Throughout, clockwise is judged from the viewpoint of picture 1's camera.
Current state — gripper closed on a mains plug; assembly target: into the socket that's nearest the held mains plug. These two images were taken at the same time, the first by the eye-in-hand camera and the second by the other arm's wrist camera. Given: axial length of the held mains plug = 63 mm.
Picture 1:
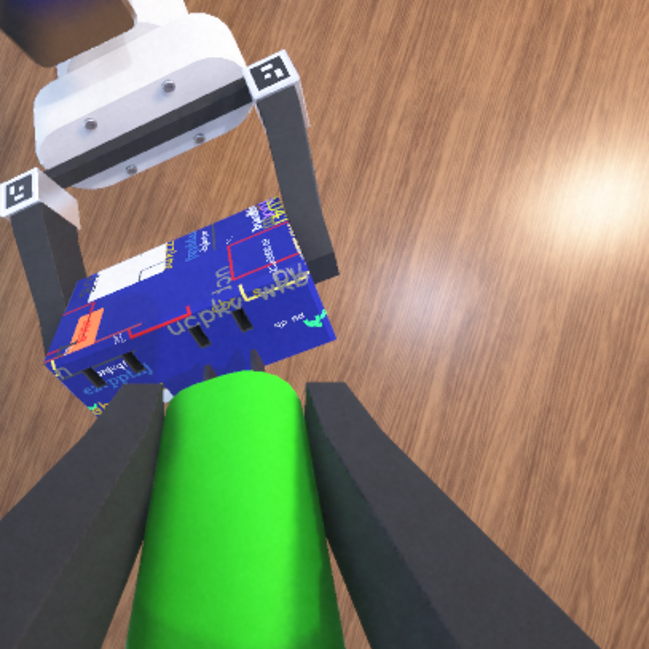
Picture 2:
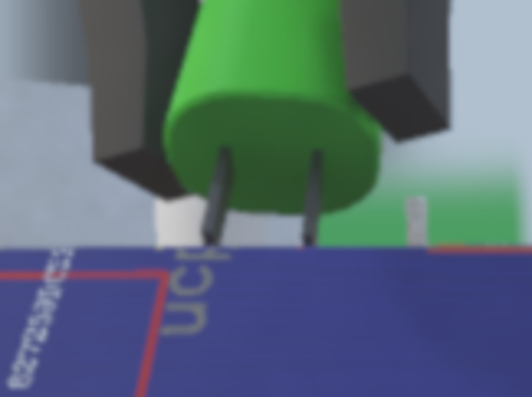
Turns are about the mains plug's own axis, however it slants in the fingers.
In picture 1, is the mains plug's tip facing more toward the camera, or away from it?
Away

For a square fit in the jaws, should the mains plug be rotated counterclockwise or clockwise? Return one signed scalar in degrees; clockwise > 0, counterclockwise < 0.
+23.3
